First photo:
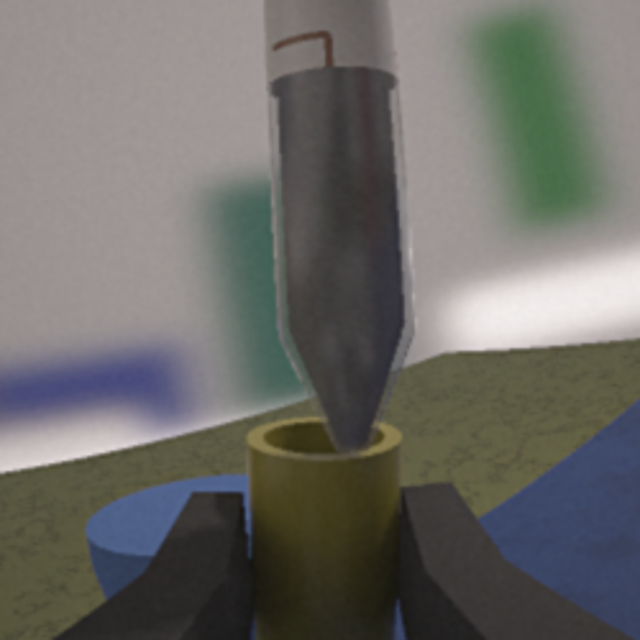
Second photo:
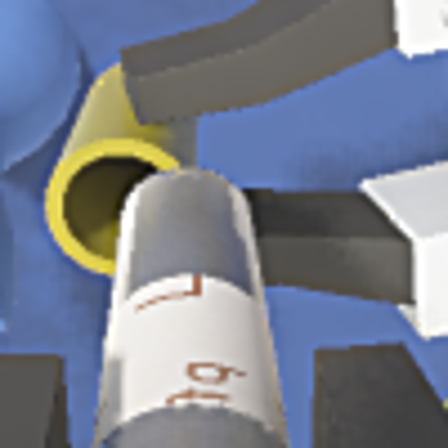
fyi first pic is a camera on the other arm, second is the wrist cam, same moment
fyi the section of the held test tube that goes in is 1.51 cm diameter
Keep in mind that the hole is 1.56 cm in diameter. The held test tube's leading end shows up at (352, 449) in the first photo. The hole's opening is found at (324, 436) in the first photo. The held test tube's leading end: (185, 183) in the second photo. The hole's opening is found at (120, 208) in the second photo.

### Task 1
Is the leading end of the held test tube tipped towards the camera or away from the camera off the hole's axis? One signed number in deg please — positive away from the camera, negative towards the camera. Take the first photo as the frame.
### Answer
1

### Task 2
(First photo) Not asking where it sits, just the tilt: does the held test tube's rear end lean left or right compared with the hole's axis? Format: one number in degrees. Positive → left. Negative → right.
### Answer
2

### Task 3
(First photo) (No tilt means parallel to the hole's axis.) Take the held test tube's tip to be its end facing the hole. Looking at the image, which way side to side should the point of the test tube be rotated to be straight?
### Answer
Left

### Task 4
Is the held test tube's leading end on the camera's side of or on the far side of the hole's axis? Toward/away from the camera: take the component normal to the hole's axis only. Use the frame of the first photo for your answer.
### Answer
camera's side

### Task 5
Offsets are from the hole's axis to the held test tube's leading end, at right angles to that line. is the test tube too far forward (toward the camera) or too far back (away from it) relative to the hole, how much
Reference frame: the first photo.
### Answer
too far forward, 8.8 mm

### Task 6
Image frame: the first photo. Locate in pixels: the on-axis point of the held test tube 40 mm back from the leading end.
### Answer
(333, 97)

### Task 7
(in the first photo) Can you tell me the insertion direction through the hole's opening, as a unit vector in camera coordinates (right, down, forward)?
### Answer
[0.01, 0.99, -0.15]

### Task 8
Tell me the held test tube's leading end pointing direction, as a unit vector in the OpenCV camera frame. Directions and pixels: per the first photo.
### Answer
[0.05, 0.99, -0.13]

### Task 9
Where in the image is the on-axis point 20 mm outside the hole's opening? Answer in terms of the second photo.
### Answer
(106, 271)

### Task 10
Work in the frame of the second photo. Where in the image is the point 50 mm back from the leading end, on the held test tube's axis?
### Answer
(189, 397)

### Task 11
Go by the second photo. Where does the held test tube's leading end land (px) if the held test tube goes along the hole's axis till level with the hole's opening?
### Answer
(185, 180)

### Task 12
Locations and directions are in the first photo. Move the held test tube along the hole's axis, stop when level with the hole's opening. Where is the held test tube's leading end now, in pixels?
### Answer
(352, 457)
